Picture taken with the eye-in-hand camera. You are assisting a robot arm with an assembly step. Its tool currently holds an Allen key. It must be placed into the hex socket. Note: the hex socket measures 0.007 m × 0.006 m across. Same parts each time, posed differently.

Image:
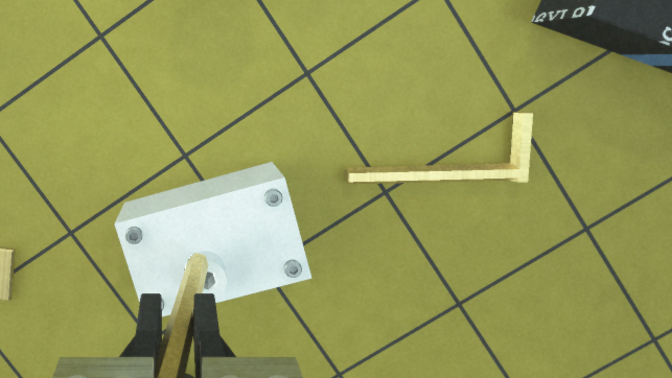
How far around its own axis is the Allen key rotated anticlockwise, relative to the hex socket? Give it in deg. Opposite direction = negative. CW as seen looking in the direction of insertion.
1

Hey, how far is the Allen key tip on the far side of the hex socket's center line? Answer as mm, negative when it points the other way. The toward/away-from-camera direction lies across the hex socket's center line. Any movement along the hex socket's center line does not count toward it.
-8.0

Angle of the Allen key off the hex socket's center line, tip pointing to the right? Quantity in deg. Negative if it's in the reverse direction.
7

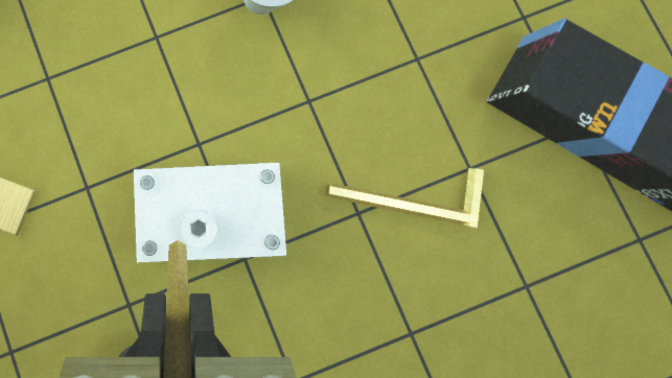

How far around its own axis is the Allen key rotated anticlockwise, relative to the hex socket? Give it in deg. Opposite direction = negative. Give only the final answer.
-3

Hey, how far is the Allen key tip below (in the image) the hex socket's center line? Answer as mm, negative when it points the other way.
3.6

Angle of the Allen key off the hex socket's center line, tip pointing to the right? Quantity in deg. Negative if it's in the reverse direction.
-1

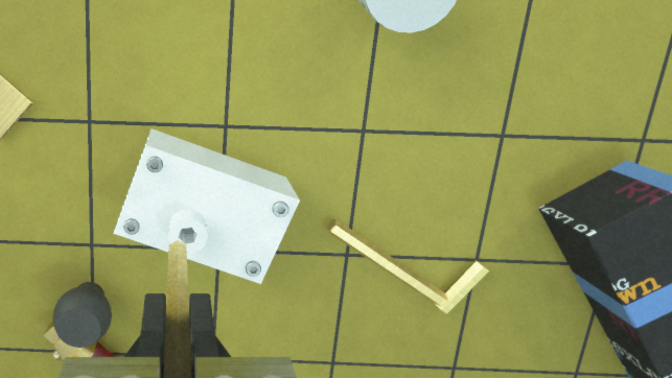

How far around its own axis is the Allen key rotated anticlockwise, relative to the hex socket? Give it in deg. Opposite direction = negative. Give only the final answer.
20

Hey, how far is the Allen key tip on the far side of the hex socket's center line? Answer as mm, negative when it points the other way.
-4.1

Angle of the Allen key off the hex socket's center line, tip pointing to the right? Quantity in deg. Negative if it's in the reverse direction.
-1

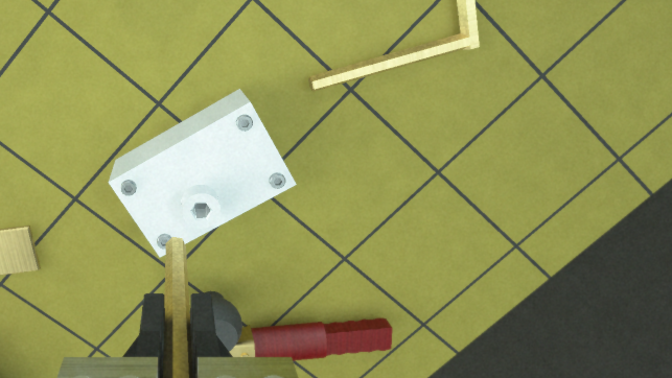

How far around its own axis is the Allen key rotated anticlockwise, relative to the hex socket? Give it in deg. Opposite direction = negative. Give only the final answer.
-11

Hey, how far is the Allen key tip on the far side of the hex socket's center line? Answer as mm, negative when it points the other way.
0.7

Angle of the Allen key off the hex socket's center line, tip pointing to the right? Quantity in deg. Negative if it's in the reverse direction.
1

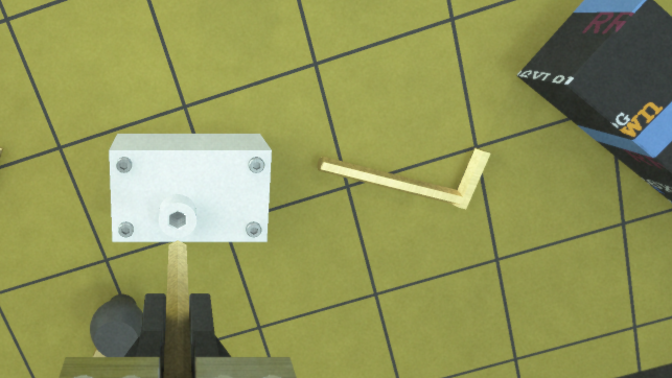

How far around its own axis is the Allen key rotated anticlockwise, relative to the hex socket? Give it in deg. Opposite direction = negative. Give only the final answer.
0

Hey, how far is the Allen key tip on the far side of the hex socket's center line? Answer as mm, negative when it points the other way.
0.0

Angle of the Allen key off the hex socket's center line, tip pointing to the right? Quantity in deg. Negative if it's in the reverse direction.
0

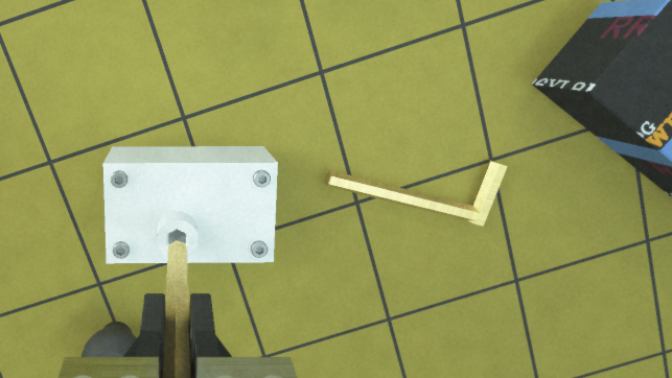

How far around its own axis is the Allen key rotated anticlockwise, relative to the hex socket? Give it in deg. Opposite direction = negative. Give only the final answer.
9

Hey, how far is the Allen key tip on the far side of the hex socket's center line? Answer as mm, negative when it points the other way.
-0.1

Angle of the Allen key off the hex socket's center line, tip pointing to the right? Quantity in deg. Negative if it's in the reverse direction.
1

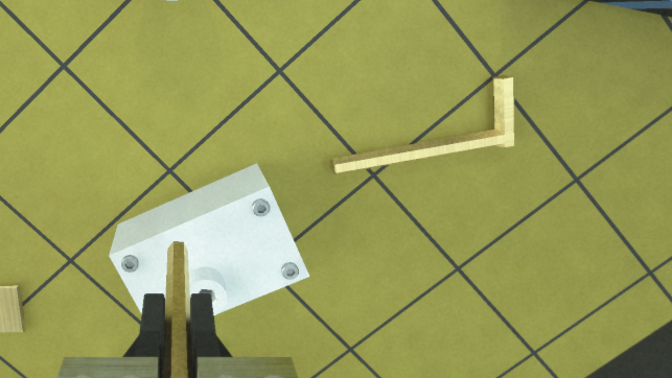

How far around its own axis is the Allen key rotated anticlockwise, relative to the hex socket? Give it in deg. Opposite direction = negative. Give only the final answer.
-1

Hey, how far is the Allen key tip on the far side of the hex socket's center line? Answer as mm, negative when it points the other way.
-19.9

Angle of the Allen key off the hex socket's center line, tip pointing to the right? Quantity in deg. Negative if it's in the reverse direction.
0

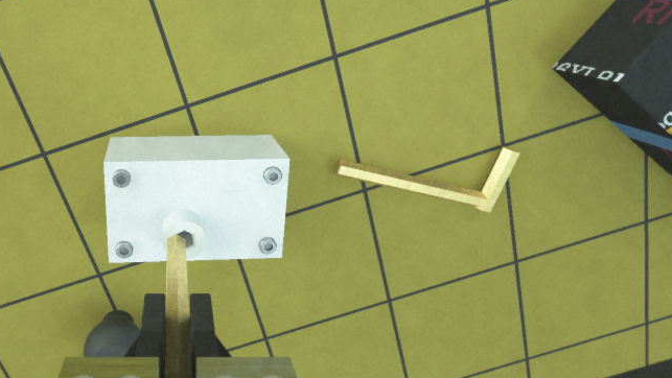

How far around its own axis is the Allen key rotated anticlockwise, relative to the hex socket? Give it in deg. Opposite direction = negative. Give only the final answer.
-4

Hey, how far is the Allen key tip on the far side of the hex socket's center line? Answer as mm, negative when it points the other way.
0.1

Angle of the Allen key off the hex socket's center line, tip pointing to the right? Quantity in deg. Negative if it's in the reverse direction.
2
